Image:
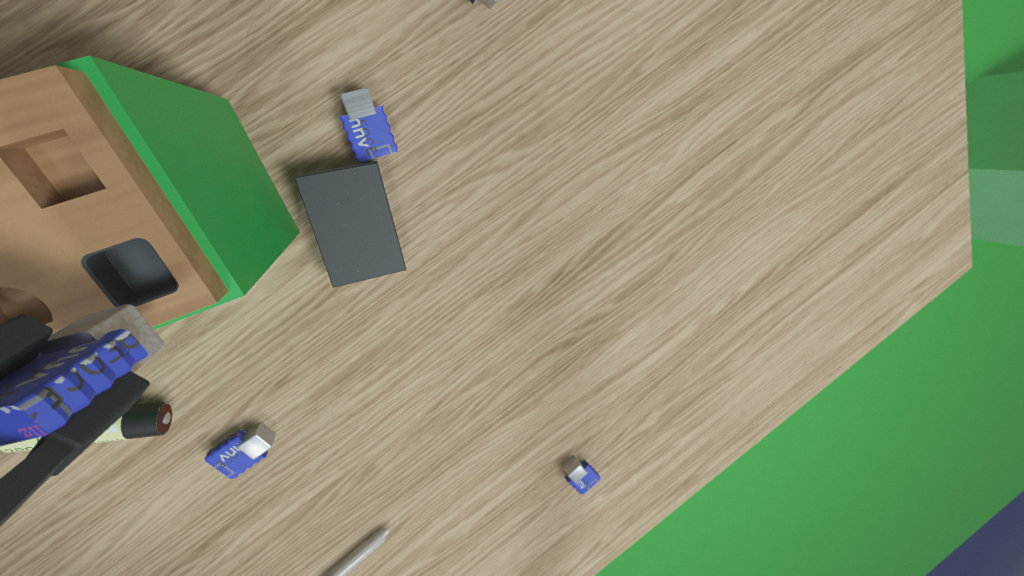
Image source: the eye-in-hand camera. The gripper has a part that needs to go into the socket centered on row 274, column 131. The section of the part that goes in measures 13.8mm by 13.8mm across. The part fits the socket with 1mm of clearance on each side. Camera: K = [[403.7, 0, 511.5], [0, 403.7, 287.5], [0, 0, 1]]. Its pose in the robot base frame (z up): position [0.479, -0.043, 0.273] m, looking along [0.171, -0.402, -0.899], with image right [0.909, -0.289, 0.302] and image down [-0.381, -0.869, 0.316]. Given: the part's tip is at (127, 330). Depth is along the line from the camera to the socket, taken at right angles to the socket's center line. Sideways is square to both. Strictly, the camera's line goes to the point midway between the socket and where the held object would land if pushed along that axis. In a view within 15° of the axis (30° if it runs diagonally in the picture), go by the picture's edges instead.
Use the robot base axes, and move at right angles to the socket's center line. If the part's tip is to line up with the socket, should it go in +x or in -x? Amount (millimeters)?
+x, 0.9 mm

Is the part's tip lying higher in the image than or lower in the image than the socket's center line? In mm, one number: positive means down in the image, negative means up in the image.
10.8

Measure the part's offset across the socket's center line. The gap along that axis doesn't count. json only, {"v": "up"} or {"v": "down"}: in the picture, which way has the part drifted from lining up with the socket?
{"v": "down"}

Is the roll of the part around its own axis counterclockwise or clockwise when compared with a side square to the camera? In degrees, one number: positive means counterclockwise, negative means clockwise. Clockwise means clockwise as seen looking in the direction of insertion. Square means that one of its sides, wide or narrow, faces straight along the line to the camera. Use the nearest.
-17

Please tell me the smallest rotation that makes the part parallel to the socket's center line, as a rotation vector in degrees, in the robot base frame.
[-4, 17, 0]

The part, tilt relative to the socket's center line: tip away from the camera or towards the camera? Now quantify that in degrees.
towards, 18°

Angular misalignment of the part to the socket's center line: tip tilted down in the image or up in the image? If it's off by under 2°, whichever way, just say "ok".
ok

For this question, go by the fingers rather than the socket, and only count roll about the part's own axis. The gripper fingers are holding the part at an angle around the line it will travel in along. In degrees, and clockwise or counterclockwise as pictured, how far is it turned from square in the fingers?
28 degrees, clockwise

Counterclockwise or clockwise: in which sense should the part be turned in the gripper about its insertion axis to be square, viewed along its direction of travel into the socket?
Counterclockwise

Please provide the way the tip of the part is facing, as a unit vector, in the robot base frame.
[0.30, 0.07, -0.95]

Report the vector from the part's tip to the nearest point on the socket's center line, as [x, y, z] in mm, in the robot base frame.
[0.9, 11.3, 0.0]

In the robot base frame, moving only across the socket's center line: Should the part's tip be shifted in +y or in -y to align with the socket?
+y

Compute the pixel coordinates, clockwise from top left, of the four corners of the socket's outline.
(80, 259), (143, 238), (179, 288), (120, 309)

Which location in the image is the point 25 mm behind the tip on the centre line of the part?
(27, 401)

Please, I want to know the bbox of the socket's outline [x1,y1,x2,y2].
[80, 238, 179, 309]

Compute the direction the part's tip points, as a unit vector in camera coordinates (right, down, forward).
[-0.04, -0.47, 0.88]

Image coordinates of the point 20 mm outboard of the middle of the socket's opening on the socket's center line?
(84, 299)

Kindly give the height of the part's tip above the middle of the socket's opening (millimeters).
14.3 mm

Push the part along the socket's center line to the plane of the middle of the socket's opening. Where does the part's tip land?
(154, 310)

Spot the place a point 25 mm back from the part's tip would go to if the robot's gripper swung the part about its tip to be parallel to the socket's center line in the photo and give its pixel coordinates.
(57, 382)
